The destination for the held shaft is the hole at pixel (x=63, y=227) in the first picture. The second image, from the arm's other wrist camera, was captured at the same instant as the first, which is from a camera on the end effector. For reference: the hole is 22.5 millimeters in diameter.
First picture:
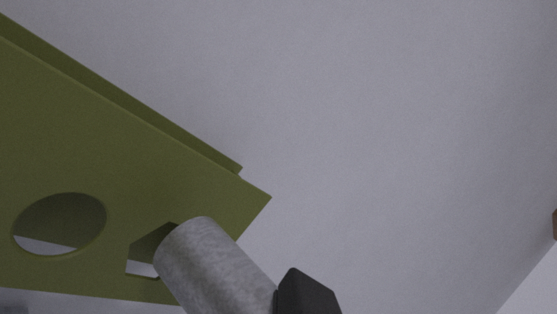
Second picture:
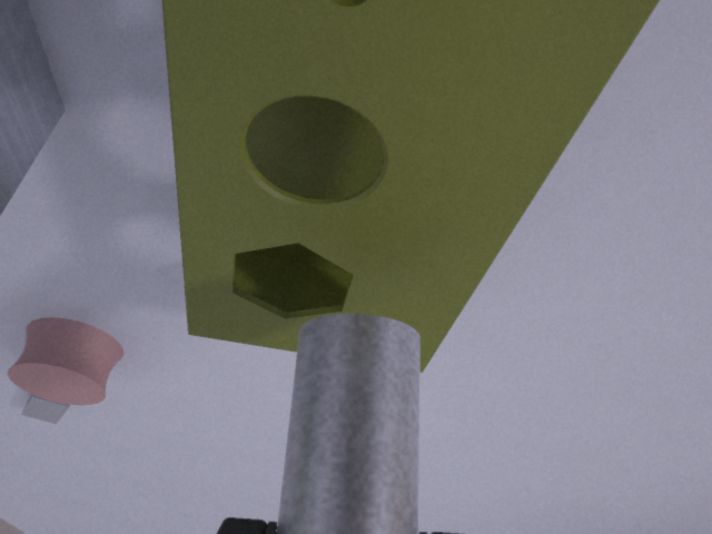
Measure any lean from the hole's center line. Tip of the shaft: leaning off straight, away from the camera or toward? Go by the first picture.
Toward

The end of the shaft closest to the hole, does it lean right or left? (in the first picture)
It leans left.

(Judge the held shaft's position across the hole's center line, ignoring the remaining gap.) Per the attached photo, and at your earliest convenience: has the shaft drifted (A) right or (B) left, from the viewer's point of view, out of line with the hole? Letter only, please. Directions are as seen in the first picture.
A

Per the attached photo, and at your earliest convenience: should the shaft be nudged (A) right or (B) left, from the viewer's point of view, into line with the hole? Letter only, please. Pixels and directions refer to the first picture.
B

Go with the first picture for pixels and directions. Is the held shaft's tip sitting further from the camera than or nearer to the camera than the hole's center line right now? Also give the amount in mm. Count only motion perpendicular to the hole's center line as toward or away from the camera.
12.8 mm further

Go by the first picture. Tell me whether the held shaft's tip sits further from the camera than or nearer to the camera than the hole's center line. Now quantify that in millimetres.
12.8 mm further
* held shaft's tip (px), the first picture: (186, 245)
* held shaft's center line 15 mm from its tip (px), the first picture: (215, 279)
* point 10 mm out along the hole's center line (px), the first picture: (70, 251)
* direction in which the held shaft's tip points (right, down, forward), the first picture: [-0.68, -0.52, 0.51]
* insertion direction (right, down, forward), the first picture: [-0.57, -0.50, 0.65]
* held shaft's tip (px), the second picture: (359, 337)
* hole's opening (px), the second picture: (313, 158)
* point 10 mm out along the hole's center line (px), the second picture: (305, 203)
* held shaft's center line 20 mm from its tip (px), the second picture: (352, 449)
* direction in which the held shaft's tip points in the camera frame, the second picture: [0.06, -0.89, 0.45]
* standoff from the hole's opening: 15.2 mm
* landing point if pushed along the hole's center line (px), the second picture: (365, 271)
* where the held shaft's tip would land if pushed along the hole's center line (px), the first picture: (168, 215)
